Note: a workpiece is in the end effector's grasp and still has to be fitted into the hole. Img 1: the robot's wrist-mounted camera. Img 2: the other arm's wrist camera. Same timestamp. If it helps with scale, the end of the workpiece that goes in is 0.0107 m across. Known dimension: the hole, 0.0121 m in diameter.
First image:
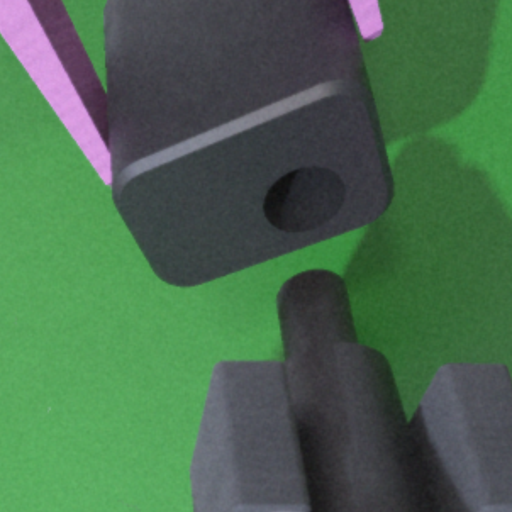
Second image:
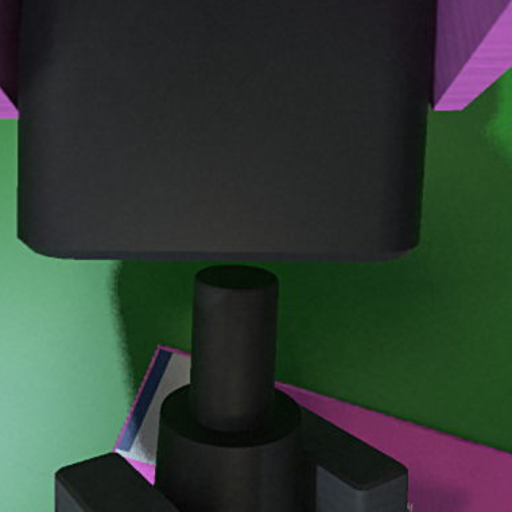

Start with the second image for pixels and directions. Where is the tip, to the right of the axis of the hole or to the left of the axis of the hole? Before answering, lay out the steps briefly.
Tip at [236, 276], hole at [272, 221]
Gap along the axis ≈ 9.3 mm
Pushed straight in, it lands at [239, 203]
Its miss has a component of 33.6 px to the left
Scale that way ≈ 8.5 px/mm
Offset = 33.6 / 8.5 = 4.0 mm
Answer: left
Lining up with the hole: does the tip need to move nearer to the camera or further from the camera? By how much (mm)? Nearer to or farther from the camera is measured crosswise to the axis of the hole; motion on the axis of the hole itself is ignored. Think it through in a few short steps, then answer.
The second image: tip at [236, 276], hole at [272, 221]
The first image: tip at [310, 293], hole at [304, 200]
Let g be the gap along the axis, d the offset away from the second image's camera, and s the offset to the right in the second image
s ≈ -4.0 mm
In the second image it looks 7.1 mm out along the axis: 0.97 g - 0.23 d - 0.01 s = 7.1
In the first image it looks 13.3 mm out along the axis: 0.68 g + 0.71 d - 0.18 s = 13.3
Solving: g = 9.4 mm, d = 8.8 mm
Answer: nearer, 8.8 mm
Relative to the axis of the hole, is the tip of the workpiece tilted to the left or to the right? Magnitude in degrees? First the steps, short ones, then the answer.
Tip at [236, 276]
20 mm back along its center line: [230, 429]
If it were straight, that would be at [230, 429]
The difference has a component of 0.0 px to the right
At about 7.84 px/mm, that's 0.0 / 7.84 = 0.0 mm
Its tail end leans asin(0.0 / 20) = 0° that way
Answer: 0°
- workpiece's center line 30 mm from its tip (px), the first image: [340, 457]
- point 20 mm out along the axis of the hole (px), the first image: [323, 302]
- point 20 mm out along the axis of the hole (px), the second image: [264, 392]
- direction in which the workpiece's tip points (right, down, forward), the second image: [0.04, -0.99, -0.10]
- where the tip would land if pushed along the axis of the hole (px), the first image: [302, 249]
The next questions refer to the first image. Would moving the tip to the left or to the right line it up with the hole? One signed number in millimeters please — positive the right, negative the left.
1.5
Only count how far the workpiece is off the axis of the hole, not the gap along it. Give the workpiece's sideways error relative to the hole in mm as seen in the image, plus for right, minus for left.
-1.5 mm
